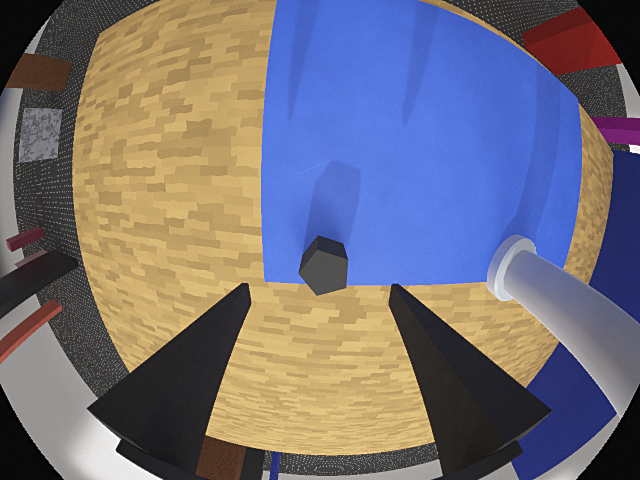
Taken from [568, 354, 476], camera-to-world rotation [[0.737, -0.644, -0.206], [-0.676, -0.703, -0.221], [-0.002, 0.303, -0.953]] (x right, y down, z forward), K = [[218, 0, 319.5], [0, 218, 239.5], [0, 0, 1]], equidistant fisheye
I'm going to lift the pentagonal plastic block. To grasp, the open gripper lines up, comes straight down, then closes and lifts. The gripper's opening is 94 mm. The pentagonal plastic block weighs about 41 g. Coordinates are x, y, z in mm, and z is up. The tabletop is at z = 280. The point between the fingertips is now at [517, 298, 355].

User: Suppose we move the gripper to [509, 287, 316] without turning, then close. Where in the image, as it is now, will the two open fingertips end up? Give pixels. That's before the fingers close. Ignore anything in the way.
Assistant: [267, 282] and [377, 283]

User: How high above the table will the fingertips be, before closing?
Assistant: 36 mm

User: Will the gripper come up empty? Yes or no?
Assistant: No

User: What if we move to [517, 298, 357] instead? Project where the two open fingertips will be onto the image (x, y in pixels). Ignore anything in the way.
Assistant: [249, 294] and [390, 295]

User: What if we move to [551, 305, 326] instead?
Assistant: [284, 240] and [408, 240]

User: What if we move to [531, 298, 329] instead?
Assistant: [272, 264] and [395, 264]

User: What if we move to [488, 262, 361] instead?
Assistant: [262, 348] and [386, 348]

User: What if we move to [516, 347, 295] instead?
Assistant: [230, 222] and [335, 221]

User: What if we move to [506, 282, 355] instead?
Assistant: [258, 316] and [390, 316]

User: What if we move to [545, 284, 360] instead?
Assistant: [293, 287] and [435, 283]
